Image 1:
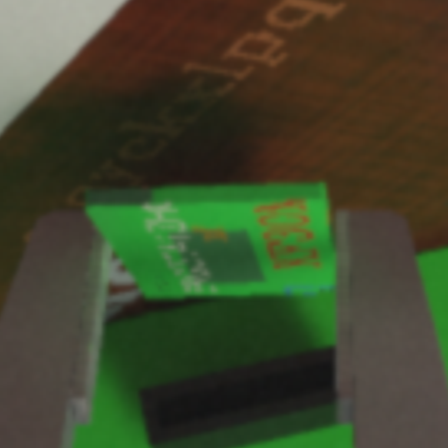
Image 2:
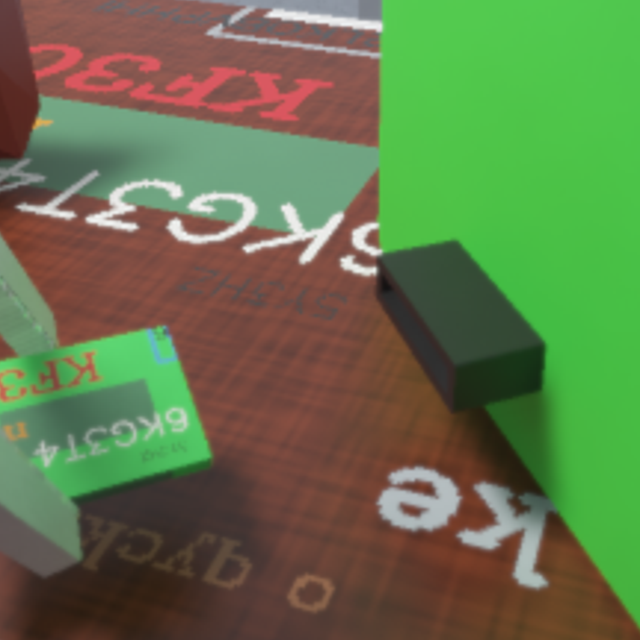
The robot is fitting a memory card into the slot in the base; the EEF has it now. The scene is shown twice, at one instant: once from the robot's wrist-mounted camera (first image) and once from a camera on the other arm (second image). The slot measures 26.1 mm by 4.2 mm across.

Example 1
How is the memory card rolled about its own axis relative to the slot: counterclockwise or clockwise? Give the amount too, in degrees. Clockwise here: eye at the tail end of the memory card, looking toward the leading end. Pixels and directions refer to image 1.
Clockwise, 13°

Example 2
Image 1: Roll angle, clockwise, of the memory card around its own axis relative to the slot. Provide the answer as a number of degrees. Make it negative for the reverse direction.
13

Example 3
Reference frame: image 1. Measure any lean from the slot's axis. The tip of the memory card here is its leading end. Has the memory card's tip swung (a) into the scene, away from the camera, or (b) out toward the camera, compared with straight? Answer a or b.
a

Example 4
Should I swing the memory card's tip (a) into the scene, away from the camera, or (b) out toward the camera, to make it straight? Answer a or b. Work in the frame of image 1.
b

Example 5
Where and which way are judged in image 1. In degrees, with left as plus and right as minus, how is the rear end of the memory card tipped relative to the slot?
+4°

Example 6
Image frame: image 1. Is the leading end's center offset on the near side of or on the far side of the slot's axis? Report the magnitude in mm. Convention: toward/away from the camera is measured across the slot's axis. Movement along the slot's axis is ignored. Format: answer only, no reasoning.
Far side, 4.4 mm

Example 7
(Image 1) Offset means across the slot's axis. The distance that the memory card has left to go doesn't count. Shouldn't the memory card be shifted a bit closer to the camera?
Yes
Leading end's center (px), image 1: (243, 286)
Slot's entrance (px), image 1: (247, 393)
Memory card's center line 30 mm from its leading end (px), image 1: (206, 201)
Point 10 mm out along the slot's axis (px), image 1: (243, 374)
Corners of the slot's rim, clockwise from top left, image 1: (154, 400), (332, 359), (339, 387), (160, 428)
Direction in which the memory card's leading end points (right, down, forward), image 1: [0.08, 0.34, 0.94]
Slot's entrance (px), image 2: (411, 327)
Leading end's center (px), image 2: (187, 392)
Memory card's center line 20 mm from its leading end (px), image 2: (35, 430)
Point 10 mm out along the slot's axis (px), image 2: (346, 342)
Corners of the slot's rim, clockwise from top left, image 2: (380, 270), (448, 368), (446, 393), (380, 293)
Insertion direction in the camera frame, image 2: [0.92, -0.12, 0.36]
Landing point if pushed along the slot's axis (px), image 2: (404, 343)
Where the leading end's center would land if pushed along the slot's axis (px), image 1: (256, 361)
